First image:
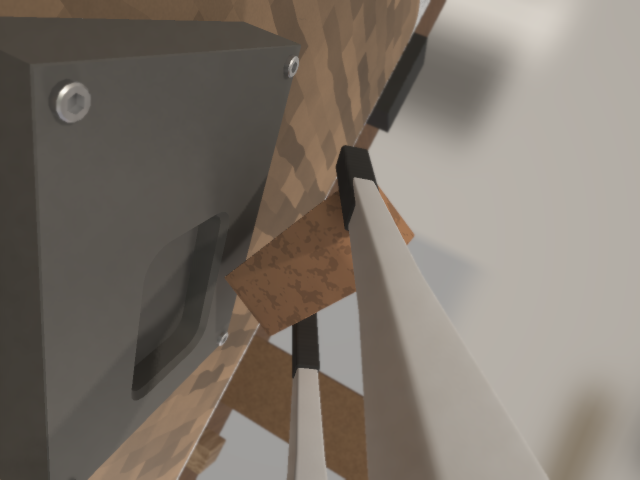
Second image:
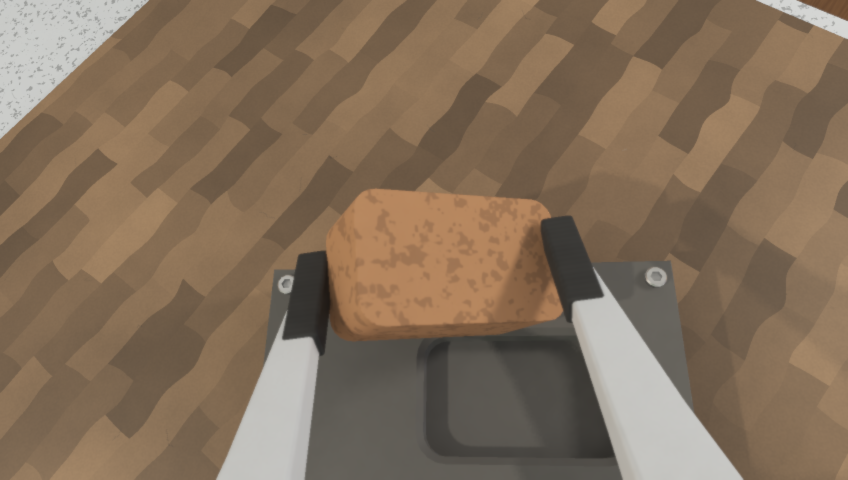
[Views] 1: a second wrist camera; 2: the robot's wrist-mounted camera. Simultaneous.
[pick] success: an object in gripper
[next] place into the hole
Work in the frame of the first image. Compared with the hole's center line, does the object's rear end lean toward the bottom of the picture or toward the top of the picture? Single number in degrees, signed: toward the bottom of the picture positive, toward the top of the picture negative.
+24
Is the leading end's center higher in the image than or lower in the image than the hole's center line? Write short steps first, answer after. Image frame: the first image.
Leading end at [292, 226], hole at [181, 307]
Gap along the axis ≈ 17.0 mm
Pushed straight in, it lands at [248, 203]
Its miss has a component of 122.8 px toward the top of the picture
Scale that way ≈ 3.14 px/mm
Offset = 122.8 / 3.14 = 39.1 mm
So: Higher
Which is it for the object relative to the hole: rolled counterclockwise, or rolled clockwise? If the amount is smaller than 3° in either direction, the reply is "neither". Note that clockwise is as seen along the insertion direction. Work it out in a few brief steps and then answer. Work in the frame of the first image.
Across its leading end, its midline runs from [248, 260] to [348, 182]
Matched to the hole, that would run from [242, 264] to [353, 178]
So it's rolled about 7° counterclockwise
So: Counterclockwise
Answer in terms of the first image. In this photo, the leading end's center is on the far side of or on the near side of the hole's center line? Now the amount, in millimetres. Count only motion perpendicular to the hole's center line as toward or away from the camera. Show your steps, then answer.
Leading end at [292, 226], hole at [181, 307]
Gap along the axis ≈ 17.0 mm
Pushed straight in, it lands at [248, 203]
Its miss has a component of 6.6 px to the far side
Scale that way ≈ 1.2 px/mm
Offset = 6.6 / 1.2 = 5.5 mm
So: 5.5 mm to the far side
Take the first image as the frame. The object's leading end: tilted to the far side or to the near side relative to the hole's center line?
Near side
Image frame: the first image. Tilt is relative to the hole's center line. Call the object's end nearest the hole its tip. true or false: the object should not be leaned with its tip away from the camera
false
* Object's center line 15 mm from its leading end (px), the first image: [319, 262]
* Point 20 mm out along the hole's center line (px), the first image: [235, 339]
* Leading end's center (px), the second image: [424, 280]
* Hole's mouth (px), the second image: [522, 393]
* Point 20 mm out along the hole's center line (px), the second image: [526, 385]
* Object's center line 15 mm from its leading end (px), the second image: [447, 266]
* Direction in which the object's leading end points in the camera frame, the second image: [-0.40, 0.29, 0.87]
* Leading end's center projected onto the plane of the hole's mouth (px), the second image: [430, 296]
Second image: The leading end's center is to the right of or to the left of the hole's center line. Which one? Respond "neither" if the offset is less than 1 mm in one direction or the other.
Left
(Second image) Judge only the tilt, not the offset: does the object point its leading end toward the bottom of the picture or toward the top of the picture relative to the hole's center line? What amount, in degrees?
3° up
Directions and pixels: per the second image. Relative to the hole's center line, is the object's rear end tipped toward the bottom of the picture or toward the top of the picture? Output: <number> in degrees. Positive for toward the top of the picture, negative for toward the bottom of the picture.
-3
